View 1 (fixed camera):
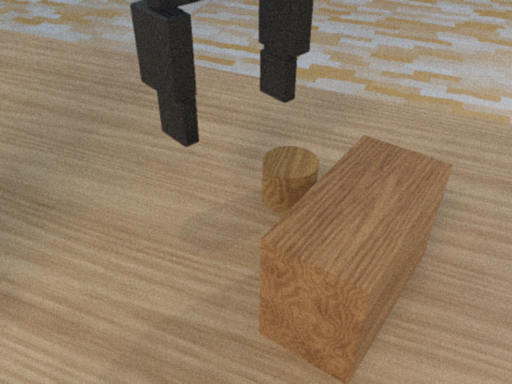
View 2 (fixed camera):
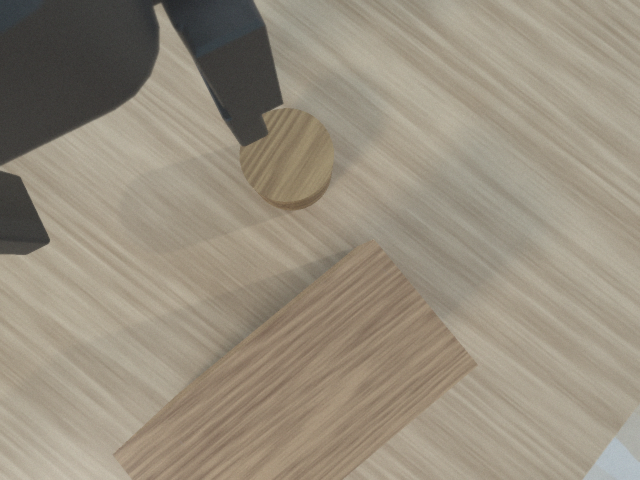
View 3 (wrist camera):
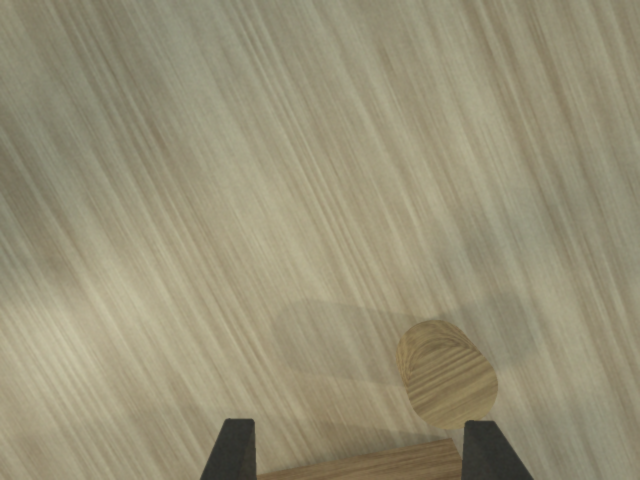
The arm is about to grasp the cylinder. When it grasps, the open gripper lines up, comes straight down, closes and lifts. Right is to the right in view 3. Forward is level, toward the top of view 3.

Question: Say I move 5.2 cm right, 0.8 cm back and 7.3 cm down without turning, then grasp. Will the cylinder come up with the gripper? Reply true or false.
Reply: true

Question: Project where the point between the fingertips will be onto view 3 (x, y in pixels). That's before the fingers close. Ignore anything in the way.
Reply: [448, 370]

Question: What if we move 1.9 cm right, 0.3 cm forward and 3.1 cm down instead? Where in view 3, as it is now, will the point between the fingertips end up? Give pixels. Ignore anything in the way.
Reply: [400, 393]

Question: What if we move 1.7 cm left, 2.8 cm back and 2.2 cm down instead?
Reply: [310, 476]

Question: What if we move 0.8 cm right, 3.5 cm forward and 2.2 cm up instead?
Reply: [399, 390]

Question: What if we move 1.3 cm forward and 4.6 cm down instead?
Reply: [351, 352]
